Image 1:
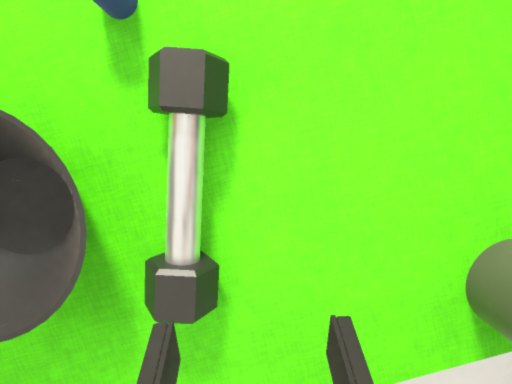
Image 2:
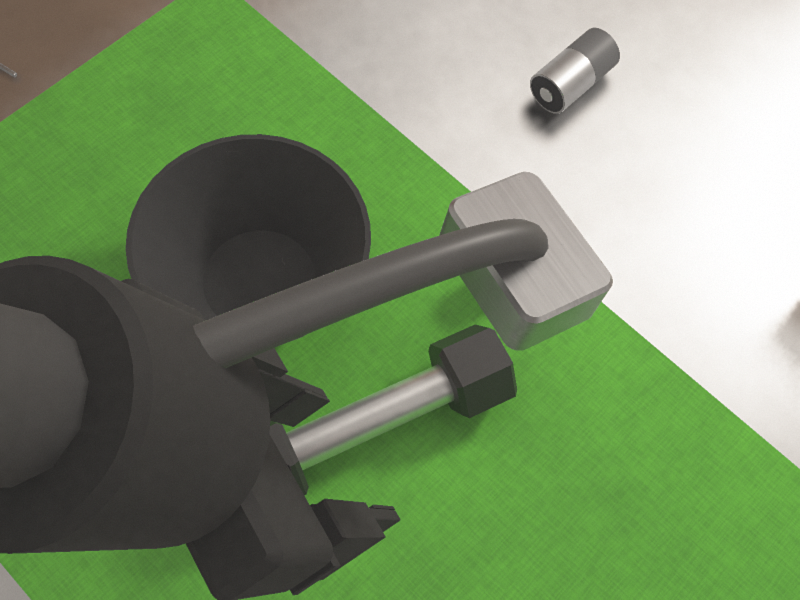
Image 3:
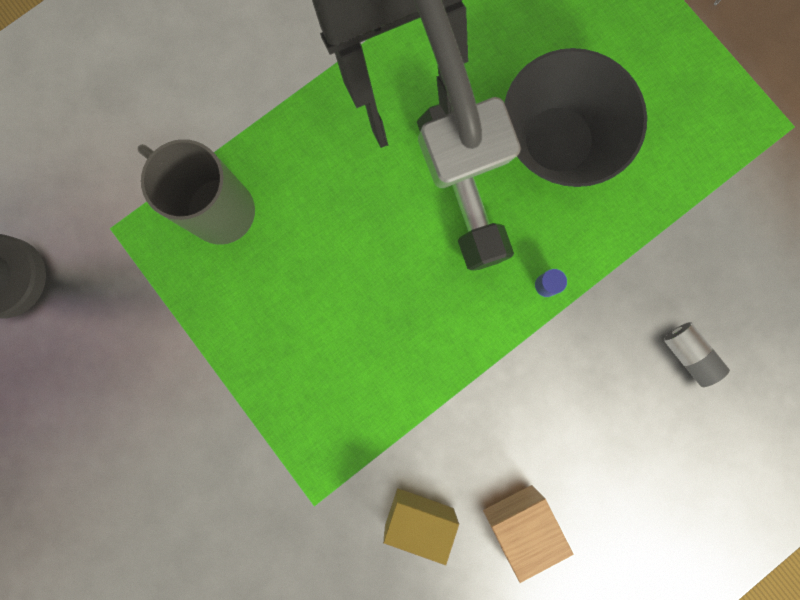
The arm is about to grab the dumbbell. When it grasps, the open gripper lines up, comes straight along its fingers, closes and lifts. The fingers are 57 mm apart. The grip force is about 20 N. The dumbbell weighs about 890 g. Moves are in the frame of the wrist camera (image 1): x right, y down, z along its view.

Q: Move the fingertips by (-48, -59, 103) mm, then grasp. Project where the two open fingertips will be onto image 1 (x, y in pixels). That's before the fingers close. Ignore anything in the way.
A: (141, 187) and (225, 185)

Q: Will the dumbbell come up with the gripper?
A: Yes.
